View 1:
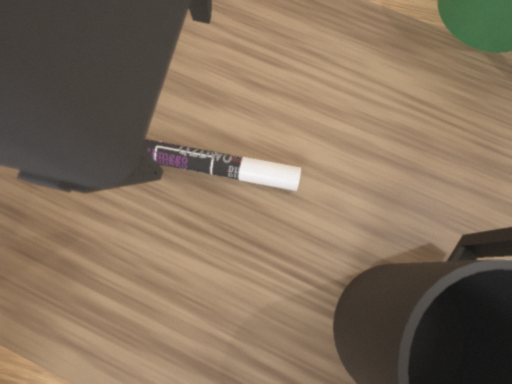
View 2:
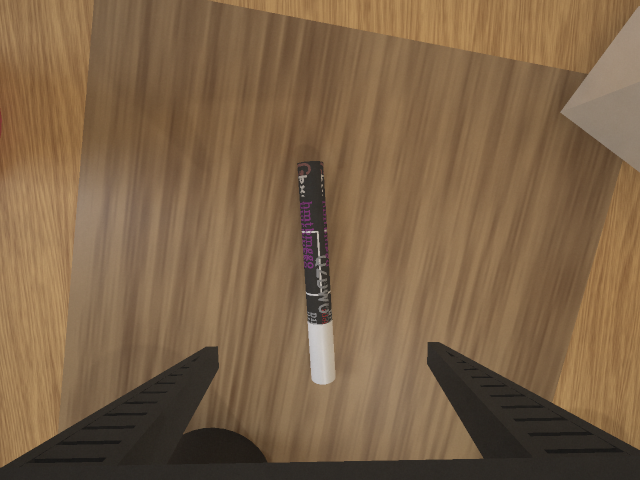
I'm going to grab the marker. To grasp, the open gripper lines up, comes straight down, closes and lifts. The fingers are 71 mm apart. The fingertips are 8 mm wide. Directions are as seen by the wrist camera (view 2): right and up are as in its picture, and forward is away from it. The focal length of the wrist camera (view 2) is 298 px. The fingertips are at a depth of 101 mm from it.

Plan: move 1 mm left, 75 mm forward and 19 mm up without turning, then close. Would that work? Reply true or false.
false

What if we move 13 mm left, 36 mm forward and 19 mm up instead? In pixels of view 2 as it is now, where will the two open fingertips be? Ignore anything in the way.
(216, 286) and (370, 283)

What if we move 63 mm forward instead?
(257, 312) and (386, 309)
